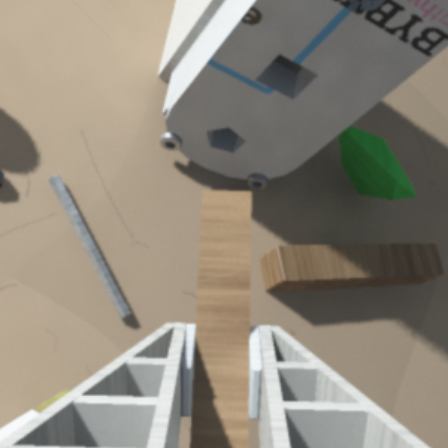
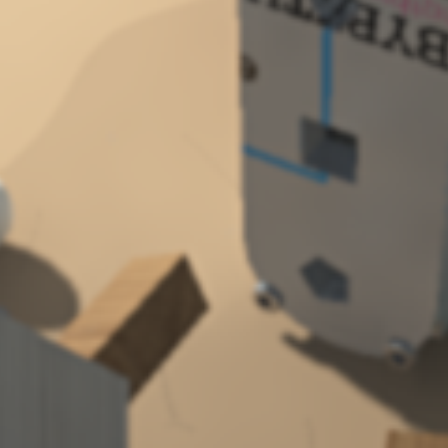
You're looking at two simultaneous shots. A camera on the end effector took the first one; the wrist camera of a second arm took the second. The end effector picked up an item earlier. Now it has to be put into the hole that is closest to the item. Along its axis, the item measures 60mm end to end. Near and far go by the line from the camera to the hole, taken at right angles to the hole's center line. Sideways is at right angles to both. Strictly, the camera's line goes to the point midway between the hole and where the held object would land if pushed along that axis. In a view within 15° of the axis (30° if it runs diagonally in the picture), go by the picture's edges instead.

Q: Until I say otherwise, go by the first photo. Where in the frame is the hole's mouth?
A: [286, 77]

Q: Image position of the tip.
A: [226, 204]

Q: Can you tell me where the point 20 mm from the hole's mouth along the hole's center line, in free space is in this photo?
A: [274, 150]

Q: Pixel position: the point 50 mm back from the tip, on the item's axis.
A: [219, 428]

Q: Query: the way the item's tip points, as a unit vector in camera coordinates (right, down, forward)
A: [0.03, -0.90, 0.43]

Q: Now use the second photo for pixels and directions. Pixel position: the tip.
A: [172, 281]

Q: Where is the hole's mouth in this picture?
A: [329, 150]

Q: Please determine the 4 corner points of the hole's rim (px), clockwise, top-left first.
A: [301, 115], [358, 136], [356, 185], [300, 164]

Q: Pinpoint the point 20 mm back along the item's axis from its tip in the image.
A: [107, 355]

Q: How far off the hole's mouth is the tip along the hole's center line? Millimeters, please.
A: 35.7 mm

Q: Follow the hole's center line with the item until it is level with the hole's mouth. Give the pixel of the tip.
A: [289, 150]

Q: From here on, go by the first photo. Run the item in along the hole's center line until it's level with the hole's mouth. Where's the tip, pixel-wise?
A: [251, 70]

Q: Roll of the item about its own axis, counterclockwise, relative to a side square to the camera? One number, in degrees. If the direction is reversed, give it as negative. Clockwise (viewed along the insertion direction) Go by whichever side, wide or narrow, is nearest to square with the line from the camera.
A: 0

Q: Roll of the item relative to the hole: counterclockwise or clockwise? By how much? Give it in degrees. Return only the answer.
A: Counterclockwise, 28 deg

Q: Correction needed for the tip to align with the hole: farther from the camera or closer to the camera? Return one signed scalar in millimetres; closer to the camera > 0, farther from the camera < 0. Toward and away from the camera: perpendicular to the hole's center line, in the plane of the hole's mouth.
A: -0.2

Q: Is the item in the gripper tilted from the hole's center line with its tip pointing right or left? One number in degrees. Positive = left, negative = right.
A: 8

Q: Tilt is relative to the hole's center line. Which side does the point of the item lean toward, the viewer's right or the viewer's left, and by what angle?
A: The viewer's left, 8°

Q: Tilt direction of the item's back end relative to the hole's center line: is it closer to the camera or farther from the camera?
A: Closer

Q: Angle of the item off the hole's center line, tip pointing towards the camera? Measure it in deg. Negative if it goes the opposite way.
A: -5

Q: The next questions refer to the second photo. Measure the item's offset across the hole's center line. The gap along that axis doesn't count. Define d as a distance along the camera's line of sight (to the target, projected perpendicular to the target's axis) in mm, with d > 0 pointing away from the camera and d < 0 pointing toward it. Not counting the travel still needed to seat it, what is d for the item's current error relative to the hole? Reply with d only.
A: 6.4

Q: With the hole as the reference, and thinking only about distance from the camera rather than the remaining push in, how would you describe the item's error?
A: Further from the camera than the target
